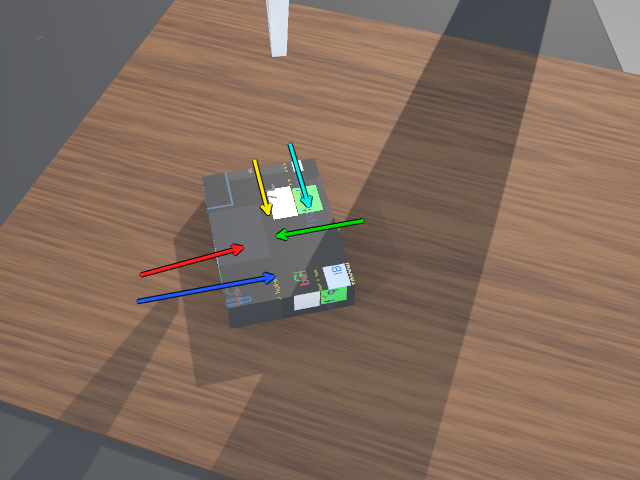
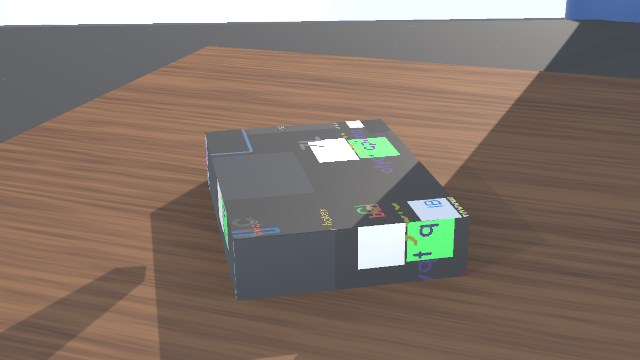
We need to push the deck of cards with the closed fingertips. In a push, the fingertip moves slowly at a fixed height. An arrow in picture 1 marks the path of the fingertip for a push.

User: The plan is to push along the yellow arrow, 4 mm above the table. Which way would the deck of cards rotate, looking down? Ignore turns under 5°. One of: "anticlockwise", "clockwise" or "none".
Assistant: none
